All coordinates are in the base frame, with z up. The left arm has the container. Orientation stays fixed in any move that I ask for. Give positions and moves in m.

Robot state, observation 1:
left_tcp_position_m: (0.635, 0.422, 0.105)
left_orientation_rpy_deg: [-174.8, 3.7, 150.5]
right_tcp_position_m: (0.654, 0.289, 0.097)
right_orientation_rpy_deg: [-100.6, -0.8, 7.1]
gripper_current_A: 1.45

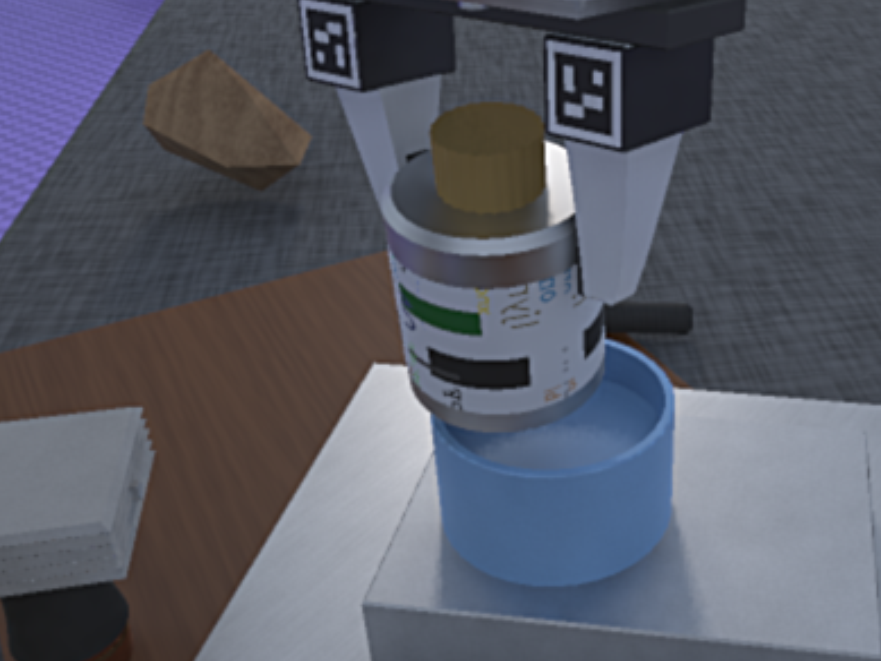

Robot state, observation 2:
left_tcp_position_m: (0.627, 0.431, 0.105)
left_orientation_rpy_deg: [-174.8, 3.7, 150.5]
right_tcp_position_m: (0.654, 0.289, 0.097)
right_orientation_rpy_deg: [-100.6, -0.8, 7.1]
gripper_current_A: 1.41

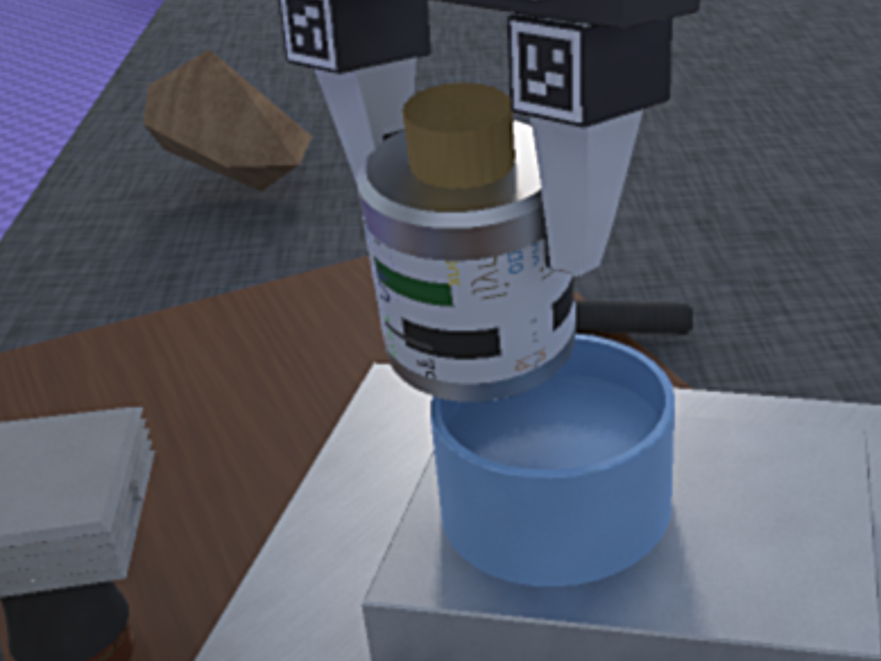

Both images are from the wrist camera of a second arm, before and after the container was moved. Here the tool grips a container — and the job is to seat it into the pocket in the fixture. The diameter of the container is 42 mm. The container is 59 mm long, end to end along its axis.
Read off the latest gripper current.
1.41 A

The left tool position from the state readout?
(0.627, 0.431, 0.105)

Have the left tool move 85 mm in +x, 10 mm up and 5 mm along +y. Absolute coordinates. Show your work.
Now at (0.627, 0.431, 0.105)
Move by (0.085, 0.005, 0.010)
x: 0.627 + 0.085 = 0.712
y: 0.431 + 0.005 = 0.436
z: 0.105 + 0.010 = 0.115
Answer: (0.712, 0.436, 0.115)
